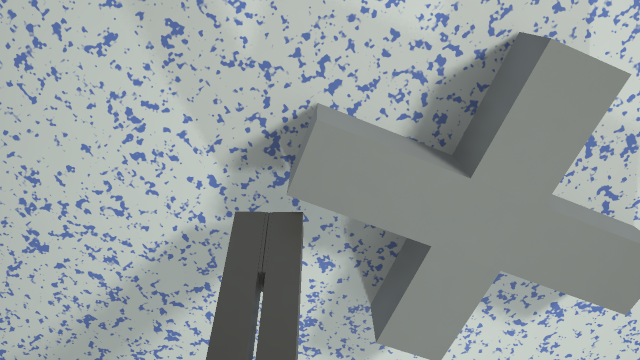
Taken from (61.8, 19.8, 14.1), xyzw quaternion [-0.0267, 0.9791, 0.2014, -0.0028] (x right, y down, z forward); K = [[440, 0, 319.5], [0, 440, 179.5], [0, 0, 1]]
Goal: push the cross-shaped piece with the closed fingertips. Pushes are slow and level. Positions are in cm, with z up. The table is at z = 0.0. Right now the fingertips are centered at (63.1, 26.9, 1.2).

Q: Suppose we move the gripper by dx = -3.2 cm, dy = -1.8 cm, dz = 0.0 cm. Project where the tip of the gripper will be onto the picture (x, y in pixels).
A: (372, 178)

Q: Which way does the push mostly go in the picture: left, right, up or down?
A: right

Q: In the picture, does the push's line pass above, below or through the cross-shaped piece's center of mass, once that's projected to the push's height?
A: Above it

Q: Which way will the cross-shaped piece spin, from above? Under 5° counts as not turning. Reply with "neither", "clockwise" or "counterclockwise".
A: clockwise

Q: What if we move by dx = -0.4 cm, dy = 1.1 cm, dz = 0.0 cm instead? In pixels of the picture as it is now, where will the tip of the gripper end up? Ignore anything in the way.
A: (280, 251)

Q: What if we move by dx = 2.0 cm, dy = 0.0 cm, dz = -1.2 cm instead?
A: (218, 203)

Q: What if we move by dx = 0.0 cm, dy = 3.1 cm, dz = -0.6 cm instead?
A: (271, 288)

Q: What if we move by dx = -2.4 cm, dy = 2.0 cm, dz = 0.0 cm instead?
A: (339, 275)
